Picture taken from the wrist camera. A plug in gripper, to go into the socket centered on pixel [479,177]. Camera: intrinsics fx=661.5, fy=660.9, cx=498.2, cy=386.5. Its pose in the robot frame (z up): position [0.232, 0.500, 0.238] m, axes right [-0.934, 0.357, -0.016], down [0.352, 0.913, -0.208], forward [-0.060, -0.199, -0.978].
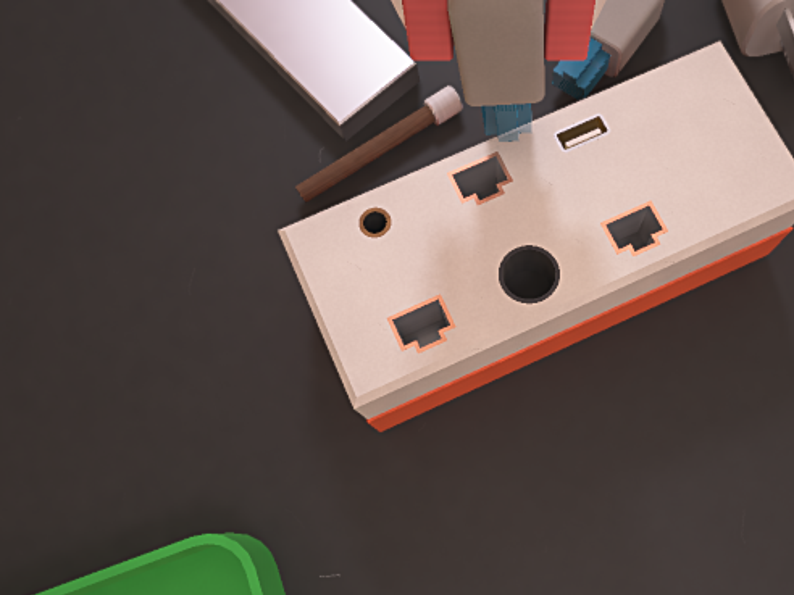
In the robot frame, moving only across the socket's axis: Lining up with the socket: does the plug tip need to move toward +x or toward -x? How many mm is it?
11.5 mm +x

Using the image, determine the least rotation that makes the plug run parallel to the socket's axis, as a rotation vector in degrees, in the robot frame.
[-4, -2, 0]

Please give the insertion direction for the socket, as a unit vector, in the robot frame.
[0.00, 0.00, -1.00]

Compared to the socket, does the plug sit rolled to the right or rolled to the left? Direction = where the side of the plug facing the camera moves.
Left

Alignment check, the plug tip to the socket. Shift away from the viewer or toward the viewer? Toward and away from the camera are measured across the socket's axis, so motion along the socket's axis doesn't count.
Toward

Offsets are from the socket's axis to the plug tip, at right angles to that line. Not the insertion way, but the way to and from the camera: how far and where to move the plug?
13.0 mm closer to the camera

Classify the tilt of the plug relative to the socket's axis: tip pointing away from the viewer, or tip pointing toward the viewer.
Toward

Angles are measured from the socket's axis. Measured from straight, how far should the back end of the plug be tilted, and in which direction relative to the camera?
3°, toward the camera

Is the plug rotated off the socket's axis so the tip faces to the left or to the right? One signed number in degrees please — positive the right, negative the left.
3
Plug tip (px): [508, 123]
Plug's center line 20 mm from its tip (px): [502, 65]
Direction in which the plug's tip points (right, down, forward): [0.08, 0.26, 0.96]
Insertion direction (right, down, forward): [0.02, 0.21, 0.98]
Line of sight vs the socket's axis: 30°
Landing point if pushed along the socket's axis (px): [508, 129]
